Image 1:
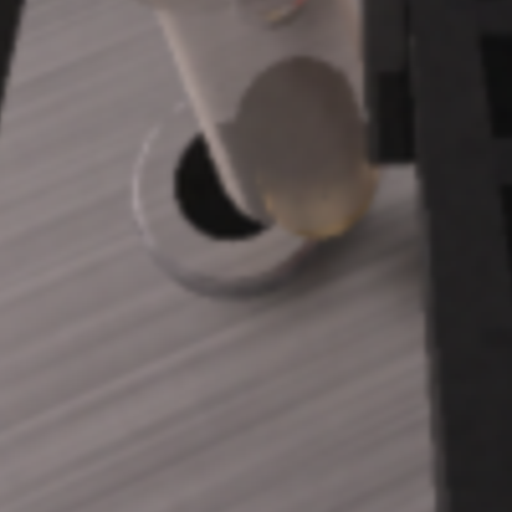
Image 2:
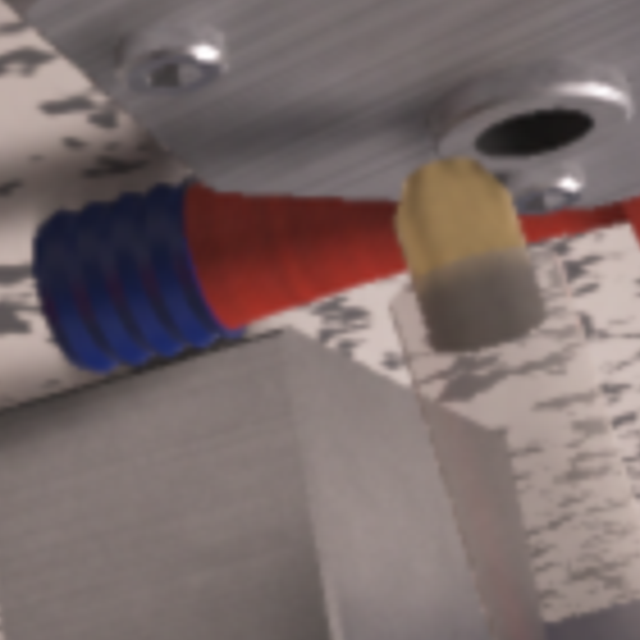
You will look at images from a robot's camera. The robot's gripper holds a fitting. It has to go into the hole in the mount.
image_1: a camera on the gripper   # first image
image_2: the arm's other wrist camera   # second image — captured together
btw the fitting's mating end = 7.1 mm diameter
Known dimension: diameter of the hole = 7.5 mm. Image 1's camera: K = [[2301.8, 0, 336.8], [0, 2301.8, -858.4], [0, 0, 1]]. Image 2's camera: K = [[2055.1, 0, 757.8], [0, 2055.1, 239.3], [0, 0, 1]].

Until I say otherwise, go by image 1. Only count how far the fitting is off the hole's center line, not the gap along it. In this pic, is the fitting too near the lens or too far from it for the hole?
Too near

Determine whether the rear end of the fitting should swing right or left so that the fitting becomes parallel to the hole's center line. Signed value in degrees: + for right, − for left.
+5
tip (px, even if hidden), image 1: (325, 195)
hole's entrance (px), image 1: (234, 179)
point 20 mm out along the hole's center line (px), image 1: (201, 16)
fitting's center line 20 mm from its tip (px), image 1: (266, 32)
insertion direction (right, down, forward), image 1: [0.06, 0.75, 0.66]
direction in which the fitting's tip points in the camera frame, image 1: [0.16, 0.74, 0.65]
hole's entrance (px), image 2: (534, 133)
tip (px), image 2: (441, 174)
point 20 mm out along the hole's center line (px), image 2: (601, 447)
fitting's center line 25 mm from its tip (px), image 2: (563, 569)
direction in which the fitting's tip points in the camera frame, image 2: [-0.32, -0.90, 0.29]
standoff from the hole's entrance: 1.9 mm
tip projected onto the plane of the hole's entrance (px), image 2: (435, 146)
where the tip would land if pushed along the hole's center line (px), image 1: (327, 209)

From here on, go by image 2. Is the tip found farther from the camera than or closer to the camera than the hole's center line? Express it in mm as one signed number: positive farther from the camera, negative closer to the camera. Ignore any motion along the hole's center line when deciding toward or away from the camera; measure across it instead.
-1.2
